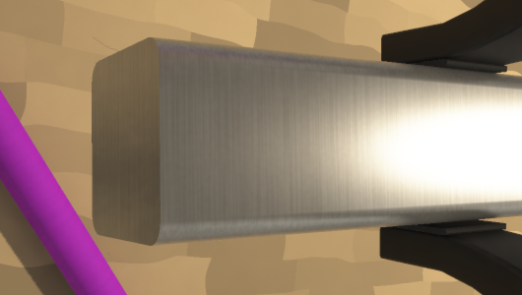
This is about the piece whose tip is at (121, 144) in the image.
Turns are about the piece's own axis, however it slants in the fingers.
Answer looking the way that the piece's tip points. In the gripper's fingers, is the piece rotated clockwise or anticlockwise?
clockwise
